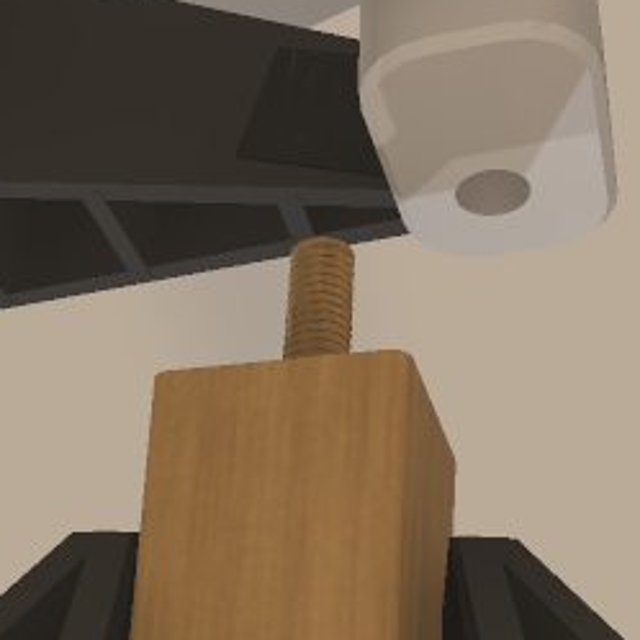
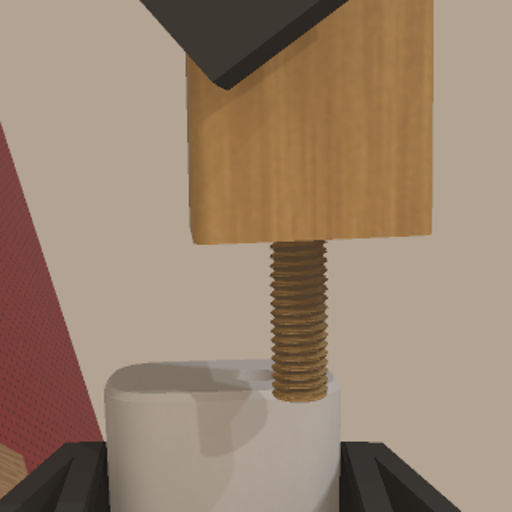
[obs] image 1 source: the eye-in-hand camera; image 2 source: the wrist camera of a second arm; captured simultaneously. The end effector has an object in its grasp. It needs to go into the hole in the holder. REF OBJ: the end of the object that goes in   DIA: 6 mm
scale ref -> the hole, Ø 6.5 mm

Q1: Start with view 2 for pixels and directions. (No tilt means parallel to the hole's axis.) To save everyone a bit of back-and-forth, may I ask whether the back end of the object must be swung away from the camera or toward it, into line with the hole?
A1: Away
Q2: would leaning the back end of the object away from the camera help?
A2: yes
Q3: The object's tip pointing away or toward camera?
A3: away
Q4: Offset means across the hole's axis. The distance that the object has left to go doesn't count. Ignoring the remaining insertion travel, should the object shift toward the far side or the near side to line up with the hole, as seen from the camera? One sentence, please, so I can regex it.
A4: It should shift toward the far side.
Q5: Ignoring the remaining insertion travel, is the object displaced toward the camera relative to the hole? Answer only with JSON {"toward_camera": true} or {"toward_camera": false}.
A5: {"toward_camera": true}
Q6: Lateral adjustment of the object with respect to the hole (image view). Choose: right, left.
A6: Left
